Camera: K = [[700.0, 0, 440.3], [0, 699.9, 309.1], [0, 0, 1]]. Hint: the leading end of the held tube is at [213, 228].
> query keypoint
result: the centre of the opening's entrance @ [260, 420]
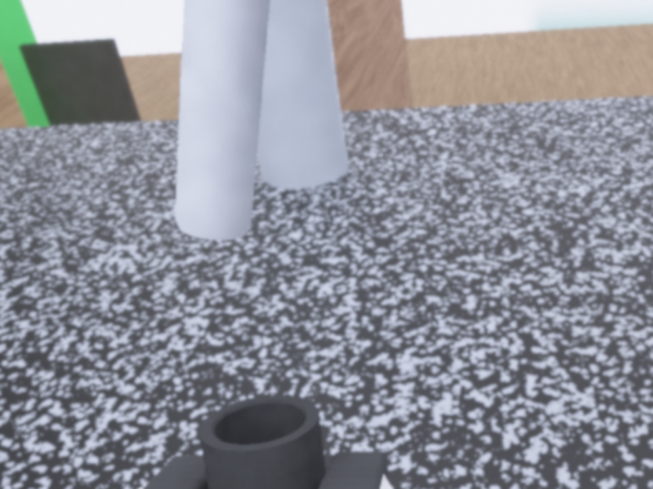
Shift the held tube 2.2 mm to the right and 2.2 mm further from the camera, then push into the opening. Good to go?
No. Tilt the held tube's rear end 11.3 deg to the left and 8.7 deg further from the camera, pivoting on its tip. Then make that move, and slide it straight in.
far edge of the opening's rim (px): [256, 402]
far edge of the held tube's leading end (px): [213, 218]
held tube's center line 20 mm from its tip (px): [224, 54]
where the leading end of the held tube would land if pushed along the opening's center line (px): [244, 430]
